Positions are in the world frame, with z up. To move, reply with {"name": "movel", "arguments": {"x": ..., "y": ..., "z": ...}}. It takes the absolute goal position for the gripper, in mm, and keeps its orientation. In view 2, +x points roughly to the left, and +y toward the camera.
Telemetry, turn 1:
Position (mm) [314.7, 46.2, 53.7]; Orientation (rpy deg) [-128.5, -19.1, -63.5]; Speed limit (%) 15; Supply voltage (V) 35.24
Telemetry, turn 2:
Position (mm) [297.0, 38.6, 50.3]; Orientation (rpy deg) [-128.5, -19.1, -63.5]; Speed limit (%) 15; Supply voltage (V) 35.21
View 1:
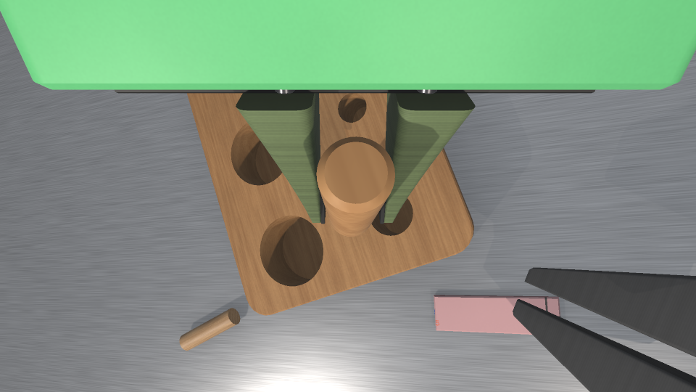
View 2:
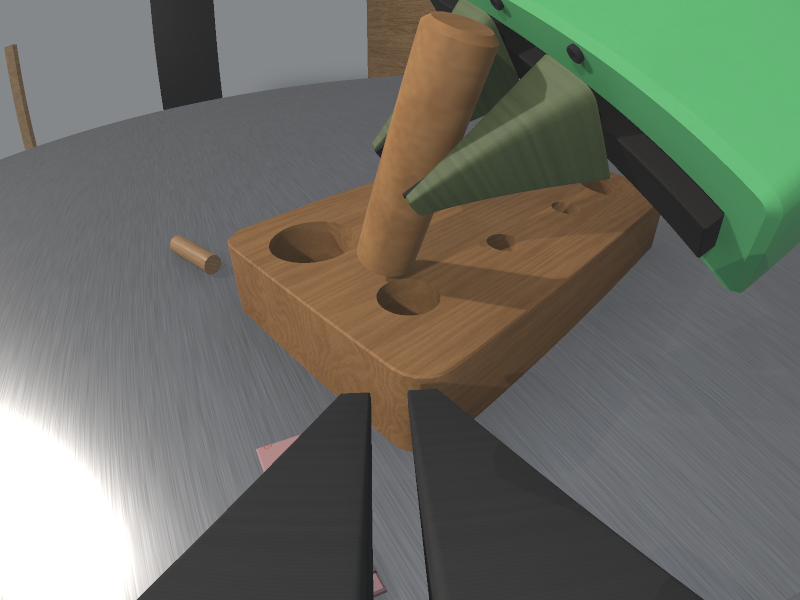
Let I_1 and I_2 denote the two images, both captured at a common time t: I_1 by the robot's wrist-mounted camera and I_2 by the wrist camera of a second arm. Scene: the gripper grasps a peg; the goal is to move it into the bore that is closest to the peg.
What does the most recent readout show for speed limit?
15%

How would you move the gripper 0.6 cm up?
{"name": "movel", "arguments": {"x": 297.0, "y": 38.6, "z": 56.3}}
